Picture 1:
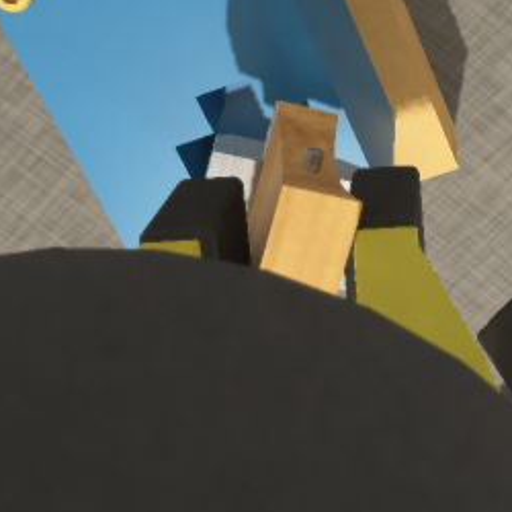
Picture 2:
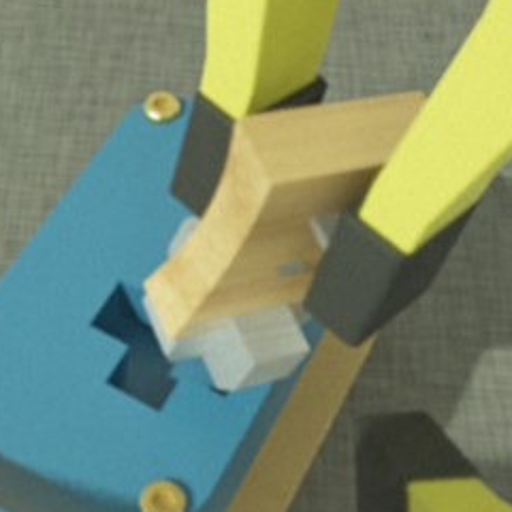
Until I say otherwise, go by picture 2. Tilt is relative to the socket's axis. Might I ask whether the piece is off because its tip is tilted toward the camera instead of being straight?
Yes
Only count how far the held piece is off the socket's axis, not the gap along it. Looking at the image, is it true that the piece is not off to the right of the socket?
No
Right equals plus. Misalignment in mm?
7 mm
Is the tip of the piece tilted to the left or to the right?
The tip is tilted to the left.
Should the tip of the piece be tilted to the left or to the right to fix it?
The tip should be tilted to the right.
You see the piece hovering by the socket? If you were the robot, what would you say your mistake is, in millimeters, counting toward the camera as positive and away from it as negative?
+3 mm
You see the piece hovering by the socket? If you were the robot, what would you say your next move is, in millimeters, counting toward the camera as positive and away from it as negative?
-3 mm
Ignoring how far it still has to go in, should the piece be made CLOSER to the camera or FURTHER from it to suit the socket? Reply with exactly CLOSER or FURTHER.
FURTHER
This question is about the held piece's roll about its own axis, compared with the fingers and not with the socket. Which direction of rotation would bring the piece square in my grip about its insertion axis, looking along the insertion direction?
Counterclockwise
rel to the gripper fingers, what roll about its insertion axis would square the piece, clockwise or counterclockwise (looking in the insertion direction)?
counterclockwise
